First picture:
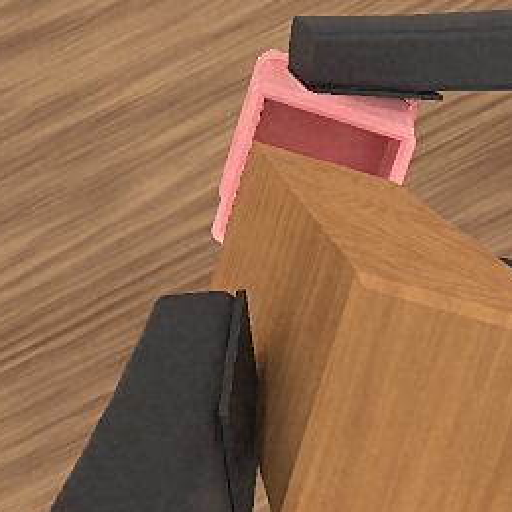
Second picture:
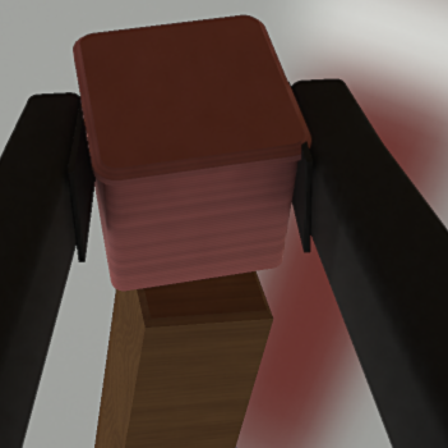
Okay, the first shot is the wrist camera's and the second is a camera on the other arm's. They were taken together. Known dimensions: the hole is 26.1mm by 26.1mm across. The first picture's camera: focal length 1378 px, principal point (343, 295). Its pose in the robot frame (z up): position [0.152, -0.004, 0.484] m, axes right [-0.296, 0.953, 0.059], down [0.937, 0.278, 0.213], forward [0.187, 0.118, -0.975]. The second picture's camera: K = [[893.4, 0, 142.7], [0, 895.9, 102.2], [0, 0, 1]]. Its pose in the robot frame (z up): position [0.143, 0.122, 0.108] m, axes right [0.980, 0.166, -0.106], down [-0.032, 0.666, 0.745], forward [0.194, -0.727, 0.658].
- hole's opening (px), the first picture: (312, 187)
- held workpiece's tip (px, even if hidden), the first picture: (302, 232)
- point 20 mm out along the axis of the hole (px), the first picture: (308, 216)
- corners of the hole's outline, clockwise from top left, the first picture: (264, 98), (401, 141), (358, 271), (224, 231)
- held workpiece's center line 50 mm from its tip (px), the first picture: (347, 296)
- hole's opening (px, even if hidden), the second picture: (182, 210)
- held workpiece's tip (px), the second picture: (196, 269)
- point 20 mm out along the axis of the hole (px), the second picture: (181, 272)
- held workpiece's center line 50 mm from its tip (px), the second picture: (165, 416)
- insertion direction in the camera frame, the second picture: [-0.02, -0.71, -0.70]
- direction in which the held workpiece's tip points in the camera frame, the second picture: [0.11, -0.80, -0.59]
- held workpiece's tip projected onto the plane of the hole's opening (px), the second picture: (199, 207)
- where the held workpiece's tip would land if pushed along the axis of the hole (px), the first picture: (306, 202)
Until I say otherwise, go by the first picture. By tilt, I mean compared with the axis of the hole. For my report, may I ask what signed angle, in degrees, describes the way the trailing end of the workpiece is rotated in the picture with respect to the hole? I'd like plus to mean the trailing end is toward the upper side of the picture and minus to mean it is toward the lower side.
+6°
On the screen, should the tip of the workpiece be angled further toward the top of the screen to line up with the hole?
Yes
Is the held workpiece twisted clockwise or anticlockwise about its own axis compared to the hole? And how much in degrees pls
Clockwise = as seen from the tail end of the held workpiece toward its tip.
0°
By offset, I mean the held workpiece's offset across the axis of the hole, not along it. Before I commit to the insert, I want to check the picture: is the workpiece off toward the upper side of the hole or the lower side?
It's off toward the lower side in the picture.
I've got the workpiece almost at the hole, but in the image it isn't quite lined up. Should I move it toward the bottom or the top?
top
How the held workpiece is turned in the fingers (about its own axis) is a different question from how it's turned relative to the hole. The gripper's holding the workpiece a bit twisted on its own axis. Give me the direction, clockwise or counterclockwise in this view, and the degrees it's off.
Clockwise, 22°
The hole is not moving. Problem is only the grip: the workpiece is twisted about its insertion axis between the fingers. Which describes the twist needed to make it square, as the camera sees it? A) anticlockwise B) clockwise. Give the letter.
A
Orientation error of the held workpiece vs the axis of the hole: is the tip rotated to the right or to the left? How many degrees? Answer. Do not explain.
left, 9°
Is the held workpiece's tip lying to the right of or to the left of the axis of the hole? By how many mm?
left, 1 mm
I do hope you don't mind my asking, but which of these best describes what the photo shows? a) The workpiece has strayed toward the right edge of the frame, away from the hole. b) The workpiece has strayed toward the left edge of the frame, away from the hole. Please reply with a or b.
b
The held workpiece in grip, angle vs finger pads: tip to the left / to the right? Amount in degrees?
left, 10°
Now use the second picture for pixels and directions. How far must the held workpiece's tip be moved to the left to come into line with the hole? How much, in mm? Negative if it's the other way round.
3
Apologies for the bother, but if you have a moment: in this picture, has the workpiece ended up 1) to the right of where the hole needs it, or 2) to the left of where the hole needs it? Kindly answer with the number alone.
1
